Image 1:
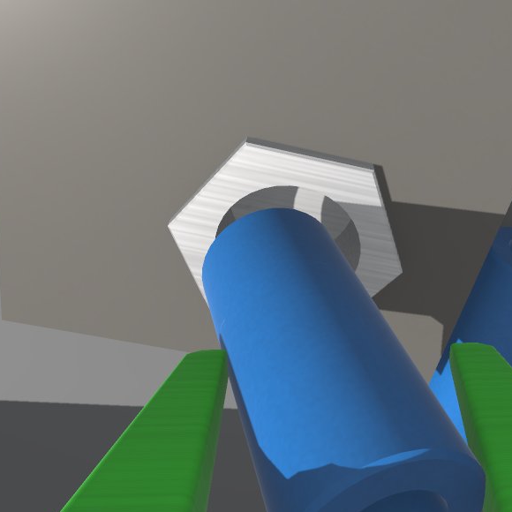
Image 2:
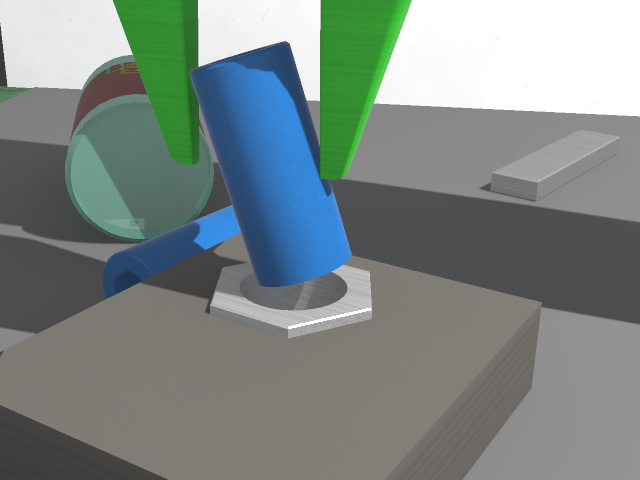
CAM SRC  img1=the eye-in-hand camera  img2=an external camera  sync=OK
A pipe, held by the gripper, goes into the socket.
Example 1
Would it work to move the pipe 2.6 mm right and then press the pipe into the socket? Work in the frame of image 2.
Not yet. That move goes the wrong way. Tilt the pipe's tail end 17 degrees right and 7 degrees toward the camera, pivoting on its tip. Move the pipe 2.6 mm left. Then slide it straight in.

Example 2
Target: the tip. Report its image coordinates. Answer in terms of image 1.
(270, 268)

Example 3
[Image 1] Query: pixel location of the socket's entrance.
(287, 250)

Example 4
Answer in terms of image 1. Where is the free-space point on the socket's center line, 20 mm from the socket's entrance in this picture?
(281, 320)

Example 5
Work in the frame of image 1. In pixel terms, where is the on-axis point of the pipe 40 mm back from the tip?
(351, 444)

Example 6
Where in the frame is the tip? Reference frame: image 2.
(304, 266)

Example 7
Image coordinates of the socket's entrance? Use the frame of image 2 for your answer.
(293, 286)

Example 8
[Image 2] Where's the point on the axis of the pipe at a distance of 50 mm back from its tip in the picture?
(241, 65)

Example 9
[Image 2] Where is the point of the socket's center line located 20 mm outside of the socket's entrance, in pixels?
(294, 209)

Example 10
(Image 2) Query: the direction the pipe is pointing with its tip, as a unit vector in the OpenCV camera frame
[0.28, 0.93, 0.25]

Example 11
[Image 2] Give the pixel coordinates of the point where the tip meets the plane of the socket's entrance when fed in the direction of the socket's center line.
(303, 288)

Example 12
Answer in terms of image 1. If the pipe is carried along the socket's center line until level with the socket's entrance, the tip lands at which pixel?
(272, 251)
